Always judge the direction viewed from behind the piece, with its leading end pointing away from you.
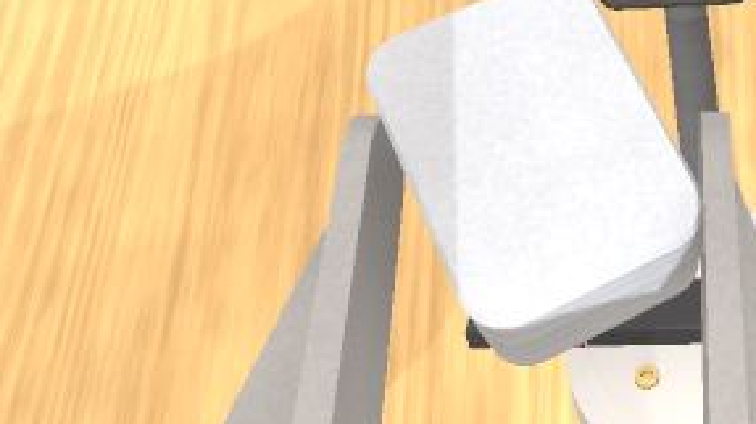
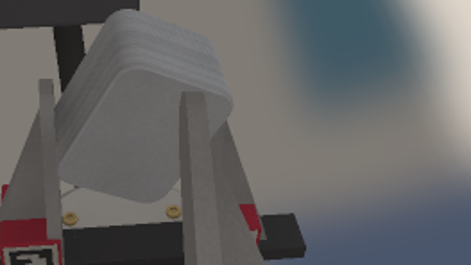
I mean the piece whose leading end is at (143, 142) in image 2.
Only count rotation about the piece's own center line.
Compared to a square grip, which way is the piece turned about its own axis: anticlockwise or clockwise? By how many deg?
Anticlockwise, 27°
